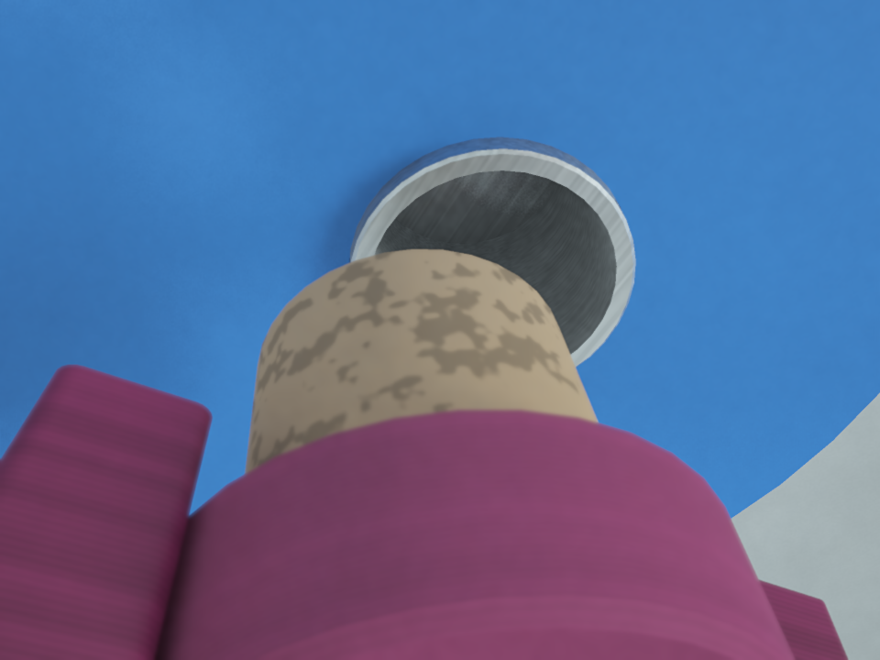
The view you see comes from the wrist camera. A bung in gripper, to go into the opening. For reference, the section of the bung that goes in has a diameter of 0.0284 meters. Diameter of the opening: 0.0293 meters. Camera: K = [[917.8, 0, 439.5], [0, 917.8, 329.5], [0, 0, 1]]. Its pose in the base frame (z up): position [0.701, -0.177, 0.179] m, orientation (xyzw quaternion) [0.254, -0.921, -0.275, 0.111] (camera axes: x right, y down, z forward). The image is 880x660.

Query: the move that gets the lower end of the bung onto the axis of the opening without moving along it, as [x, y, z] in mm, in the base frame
[-13.0, 0.9, 0.0]

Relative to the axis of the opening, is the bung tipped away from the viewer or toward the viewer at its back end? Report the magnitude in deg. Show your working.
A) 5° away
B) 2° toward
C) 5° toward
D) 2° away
If it were straight, the bung would be seen about 37° from end-on
It's seen about 42° from end-on
Its back end leans 42 - 37 = 5° away from the viewer, so its leading end points toward the viewer
Final answer: A

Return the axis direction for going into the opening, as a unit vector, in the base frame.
[0.00, 0.00, -1.00]

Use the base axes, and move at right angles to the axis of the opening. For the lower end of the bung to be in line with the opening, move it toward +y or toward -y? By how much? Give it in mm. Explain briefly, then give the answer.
Move to the right ≈ 9.4 mm, along [-0.77, -0.64, 0.00]
Move away from the viewer ≈ 9.0 mm, along [-0.64, 0.77, 0.00]
y: 9.4 × -0.64 + 9.0 × 0.77 = 0.9 mm
Final answer: +y, 0.9 mm

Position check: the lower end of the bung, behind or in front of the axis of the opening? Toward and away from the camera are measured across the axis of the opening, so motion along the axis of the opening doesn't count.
in front

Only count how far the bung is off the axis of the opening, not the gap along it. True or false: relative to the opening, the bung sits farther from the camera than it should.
False

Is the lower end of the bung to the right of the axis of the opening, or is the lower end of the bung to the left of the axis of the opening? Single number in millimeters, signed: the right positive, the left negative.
-9.4

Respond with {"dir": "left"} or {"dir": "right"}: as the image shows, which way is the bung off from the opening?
{"dir": "left"}

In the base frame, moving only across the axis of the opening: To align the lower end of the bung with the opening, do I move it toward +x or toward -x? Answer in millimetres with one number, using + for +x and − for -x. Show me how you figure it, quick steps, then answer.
Move to the right ≈ 9.4 mm, along [-0.77, -0.64, 0.00]
Move away from the viewer ≈ 9.0 mm, along [-0.64, 0.77, 0.00]
x: 9.4 × -0.77 + 9.0 × -0.64 = -13.0 mm
Final answer: -13.0

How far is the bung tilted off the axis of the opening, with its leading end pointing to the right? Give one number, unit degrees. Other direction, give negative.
-2

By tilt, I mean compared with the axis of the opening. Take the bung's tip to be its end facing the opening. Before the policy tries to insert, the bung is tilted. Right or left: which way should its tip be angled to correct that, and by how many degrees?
Right, 2 degrees
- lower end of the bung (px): (412, 376)
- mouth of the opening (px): (493, 285)
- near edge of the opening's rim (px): (480, 172)
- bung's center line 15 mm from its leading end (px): (431, 508)
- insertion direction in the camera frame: [-0.07, -0.56, 0.82]
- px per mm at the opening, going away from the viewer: 7.2
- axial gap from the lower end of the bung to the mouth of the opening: 27.2 mm
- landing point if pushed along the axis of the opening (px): (403, 230)
